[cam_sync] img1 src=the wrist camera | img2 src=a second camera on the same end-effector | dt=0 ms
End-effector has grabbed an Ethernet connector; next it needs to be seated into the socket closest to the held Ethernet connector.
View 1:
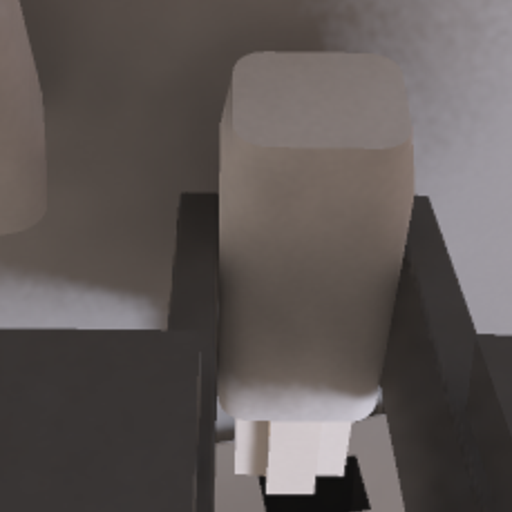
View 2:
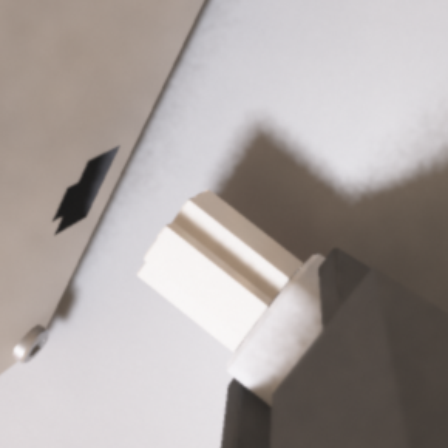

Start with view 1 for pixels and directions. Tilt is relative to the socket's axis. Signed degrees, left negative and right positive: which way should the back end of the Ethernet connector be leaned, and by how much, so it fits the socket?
-2.7°
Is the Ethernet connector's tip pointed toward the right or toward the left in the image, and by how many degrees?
Toward the left, 2.7°
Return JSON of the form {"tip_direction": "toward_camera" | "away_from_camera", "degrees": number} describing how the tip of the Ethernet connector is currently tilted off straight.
{"tip_direction": "toward_camera", "degrees": 1.8}
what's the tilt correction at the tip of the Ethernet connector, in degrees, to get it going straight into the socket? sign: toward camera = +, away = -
-1.8°
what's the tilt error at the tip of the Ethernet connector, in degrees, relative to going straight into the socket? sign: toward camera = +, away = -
+1.8°
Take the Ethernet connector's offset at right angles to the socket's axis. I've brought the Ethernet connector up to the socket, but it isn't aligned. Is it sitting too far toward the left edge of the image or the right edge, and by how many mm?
The left edge, 3 mm
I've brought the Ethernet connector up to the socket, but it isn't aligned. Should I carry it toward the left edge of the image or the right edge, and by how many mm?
The right edge, 3 mm
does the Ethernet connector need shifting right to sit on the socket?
yes
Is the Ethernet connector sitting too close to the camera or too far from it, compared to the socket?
Too close
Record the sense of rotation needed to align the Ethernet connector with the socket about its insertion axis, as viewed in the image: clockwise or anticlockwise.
anticlockwise
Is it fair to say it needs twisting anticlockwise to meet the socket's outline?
Yes
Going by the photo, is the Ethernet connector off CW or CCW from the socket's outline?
It's off 10.0° CW.
